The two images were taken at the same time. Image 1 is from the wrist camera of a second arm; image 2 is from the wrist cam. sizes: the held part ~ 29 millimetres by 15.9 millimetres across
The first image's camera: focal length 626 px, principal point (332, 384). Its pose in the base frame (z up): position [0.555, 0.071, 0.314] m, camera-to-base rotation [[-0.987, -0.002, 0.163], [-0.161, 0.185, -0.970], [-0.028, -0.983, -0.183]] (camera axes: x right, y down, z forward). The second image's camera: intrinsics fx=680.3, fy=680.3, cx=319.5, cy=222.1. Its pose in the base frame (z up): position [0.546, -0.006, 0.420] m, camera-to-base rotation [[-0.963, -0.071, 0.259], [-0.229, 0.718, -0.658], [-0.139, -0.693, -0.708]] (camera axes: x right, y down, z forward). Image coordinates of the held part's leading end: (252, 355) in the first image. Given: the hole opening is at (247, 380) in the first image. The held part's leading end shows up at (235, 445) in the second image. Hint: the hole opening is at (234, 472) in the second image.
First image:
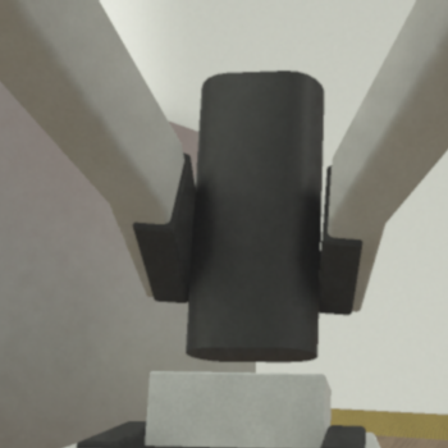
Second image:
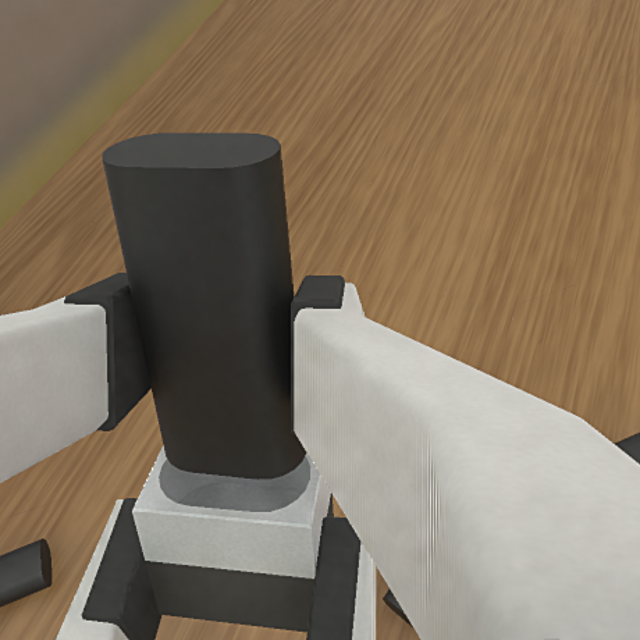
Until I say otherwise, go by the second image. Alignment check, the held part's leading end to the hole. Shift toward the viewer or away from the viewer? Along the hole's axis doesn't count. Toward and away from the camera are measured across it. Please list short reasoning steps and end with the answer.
The second image: leading end at (235, 445), hole at (234, 472)
The first image: leading end at (252, 355), hole at (247, 380)
Let g be the gap along the axis, d the offset away from the second image's camera, and s the offset to the right in the second image
s ≈ 1.1 mm
In the second image it looks 4.9 mm out along the axis: 0.69 g + 0.72 d = 4.9
In the first image it looks 5.5 mm out along the axis: 0.99 g - 0.14 d - 0.03 s = 5.5
Solving: g = 5.8 mm, d = 1.3 mm
Answer: toward
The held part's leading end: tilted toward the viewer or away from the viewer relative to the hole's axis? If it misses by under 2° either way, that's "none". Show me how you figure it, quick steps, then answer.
Leading end at (235, 445)
50 mm back along its center line: (201, 220)
If it were straight, that would be at (201, 223)
The difference has a component of 2.8 px away from the viewer
At about 2.64 px/mm, that's 2.8 / 2.64 = 1.1 mm
Its tail end leans asin(1.1 / 50) = 1° that way, so its leading end points toward the viewer
Answer: none
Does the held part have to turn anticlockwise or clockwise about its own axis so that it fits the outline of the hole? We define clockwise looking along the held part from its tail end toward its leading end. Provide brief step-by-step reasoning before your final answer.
Across its leading end, its midline runs from (168, 438) to (305, 452)
Matched to the hole, that would run from (168, 440) to (306, 450)
So it's rolled about 2° clockwise
Answer: anticlockwise
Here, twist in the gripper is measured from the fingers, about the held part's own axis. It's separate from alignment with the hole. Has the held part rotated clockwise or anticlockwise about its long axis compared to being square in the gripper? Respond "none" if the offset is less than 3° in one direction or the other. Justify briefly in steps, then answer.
Across its leading end, its midline runs from (168, 438) to (305, 452)
Square in the fingers, that would run from (165, 445) to (307, 445)
So it's rolled about 7° clockwise
Answer: clockwise
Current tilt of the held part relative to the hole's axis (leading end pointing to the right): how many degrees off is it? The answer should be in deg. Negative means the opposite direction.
0
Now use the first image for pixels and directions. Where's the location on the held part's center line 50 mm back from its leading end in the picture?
(261, 143)
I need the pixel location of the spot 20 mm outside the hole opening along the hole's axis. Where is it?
(251, 290)
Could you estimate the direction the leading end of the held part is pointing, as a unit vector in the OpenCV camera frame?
[-0.02, 0.99, -0.16]
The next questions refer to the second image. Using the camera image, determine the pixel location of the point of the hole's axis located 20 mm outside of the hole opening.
(222, 395)
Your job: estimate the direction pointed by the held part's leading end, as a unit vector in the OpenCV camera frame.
[0.06, 0.90, 0.44]
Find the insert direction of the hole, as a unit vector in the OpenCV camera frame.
[0.06, 0.89, 0.46]
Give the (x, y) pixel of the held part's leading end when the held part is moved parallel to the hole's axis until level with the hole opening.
(239, 466)
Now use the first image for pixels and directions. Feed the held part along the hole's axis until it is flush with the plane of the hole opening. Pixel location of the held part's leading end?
(250, 381)
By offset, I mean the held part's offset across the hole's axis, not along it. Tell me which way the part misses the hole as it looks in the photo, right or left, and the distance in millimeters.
Right, 0.8 millimeters
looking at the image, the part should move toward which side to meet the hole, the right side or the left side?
the left side
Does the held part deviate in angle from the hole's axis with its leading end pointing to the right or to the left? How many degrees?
0°
